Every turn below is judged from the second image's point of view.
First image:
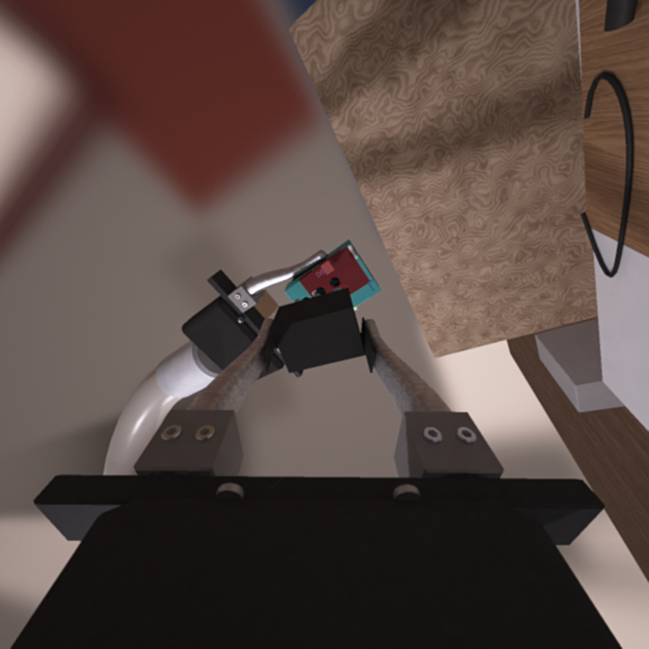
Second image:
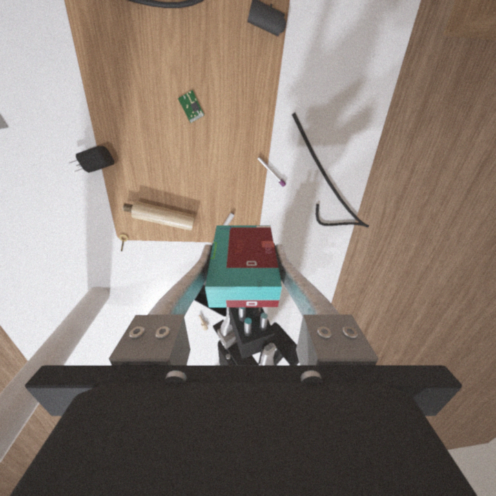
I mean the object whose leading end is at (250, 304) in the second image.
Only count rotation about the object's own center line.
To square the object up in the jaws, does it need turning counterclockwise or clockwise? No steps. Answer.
counterclockwise
